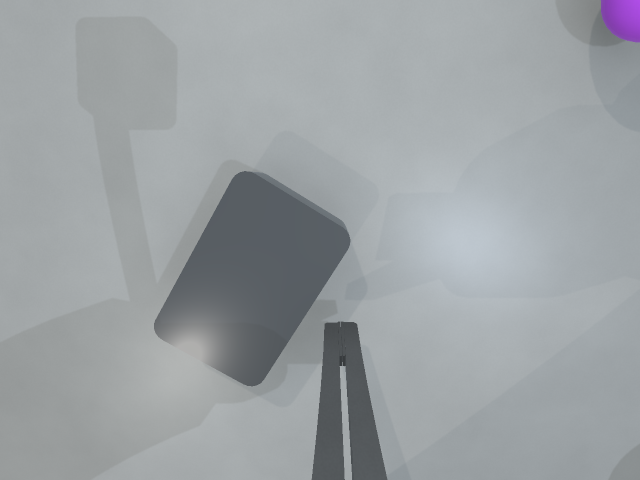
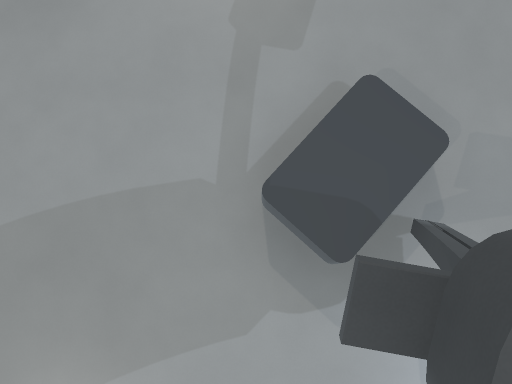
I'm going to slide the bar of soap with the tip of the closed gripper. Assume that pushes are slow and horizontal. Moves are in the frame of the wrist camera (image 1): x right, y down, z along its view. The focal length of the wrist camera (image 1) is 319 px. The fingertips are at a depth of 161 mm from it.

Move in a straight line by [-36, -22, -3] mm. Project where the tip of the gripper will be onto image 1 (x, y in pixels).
[267, 284]

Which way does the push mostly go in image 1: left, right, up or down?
left

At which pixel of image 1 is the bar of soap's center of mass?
[255, 277]

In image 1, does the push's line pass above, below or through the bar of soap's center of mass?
Through it

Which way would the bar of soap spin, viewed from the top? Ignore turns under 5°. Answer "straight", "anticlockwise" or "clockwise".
straight

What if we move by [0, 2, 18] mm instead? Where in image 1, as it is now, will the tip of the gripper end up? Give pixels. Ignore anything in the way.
[338, 321]

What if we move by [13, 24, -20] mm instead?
[372, 393]

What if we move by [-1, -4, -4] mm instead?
[339, 320]

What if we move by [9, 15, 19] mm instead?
[355, 343]

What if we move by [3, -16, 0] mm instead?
[346, 294]
